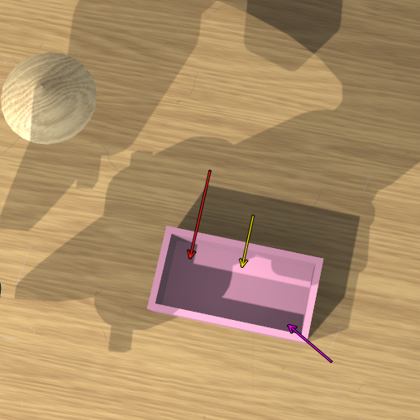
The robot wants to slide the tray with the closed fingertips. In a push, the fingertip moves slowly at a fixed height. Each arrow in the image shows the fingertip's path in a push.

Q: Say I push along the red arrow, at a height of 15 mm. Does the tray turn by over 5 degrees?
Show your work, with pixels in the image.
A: The push goes from (209, 170) to (190, 257).
In the image, it goes mostly down.
The center of mass is at (237, 286).
The push's line passes left of the center of mass.
Pushing down, left of the center of mass, turns it counterclockwise.
Answer: Yes
